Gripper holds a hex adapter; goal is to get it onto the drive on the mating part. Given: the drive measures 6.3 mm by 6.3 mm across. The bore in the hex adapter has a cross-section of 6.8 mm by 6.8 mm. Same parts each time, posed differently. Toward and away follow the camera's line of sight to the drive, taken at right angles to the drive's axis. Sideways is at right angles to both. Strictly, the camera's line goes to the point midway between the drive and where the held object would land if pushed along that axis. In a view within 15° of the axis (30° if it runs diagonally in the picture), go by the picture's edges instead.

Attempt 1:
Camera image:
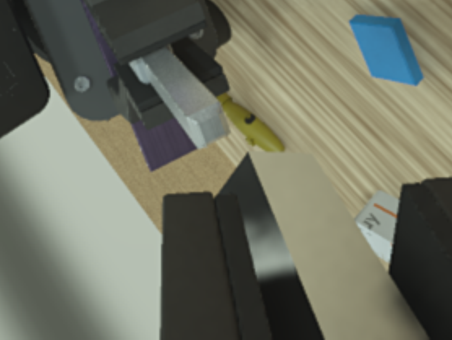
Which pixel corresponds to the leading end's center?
x=274, y=202
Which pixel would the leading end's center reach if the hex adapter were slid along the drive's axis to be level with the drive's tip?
x=197, y=110

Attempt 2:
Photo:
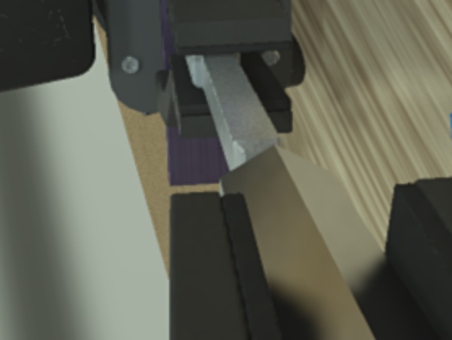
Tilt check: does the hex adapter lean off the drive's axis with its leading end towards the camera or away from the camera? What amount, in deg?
0°
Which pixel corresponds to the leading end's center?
x=274, y=202
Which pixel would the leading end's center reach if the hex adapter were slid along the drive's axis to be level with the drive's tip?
x=259, y=167

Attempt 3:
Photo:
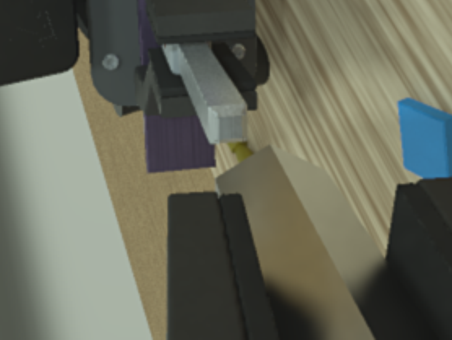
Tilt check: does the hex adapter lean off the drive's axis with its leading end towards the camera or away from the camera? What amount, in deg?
1° towards
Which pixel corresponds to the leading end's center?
x=270, y=201
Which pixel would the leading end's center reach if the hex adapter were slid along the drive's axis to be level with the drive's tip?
x=224, y=116

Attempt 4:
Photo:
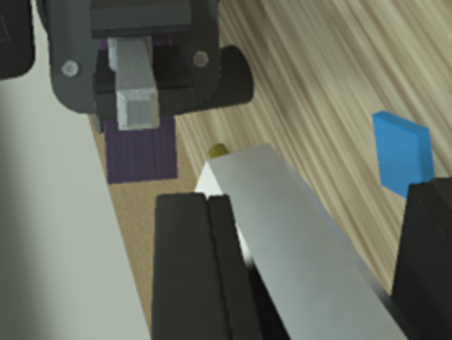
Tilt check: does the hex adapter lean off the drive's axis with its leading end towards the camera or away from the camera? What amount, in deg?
9° towards
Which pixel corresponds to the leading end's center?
x=245, y=197
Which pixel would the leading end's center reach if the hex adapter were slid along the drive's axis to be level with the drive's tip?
x=211, y=123

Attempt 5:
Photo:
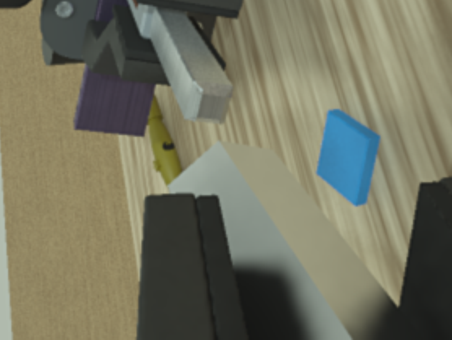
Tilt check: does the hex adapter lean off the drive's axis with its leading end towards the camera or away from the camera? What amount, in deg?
8° towards
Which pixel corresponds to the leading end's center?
x=223, y=191
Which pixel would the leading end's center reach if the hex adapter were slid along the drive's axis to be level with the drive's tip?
x=189, y=115

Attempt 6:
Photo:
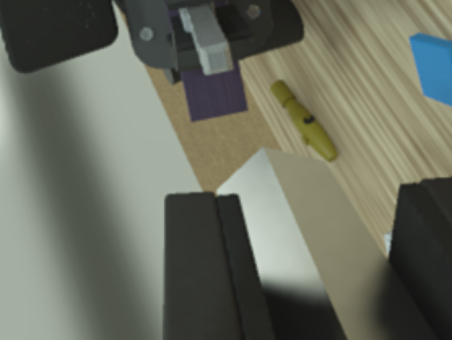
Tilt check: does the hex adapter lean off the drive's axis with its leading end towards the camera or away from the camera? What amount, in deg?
0°
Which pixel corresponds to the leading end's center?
x=277, y=202
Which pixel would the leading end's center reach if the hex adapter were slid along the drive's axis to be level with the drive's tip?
x=214, y=50

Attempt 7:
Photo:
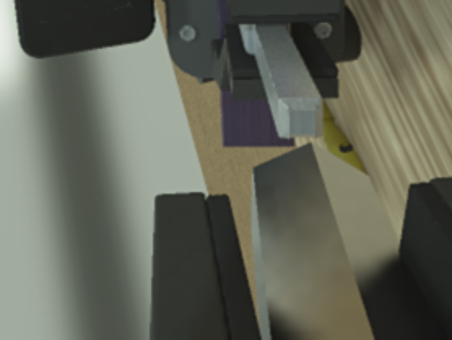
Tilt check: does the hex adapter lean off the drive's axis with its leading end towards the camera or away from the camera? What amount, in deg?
2° away
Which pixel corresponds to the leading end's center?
x=307, y=199
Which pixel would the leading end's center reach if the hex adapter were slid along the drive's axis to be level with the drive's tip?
x=283, y=124

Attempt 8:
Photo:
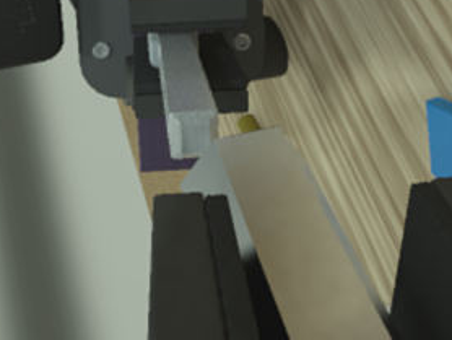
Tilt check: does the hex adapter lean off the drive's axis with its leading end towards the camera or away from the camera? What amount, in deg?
24° towards
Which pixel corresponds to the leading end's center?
x=242, y=168
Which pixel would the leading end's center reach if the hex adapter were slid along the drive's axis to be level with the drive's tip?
x=230, y=135
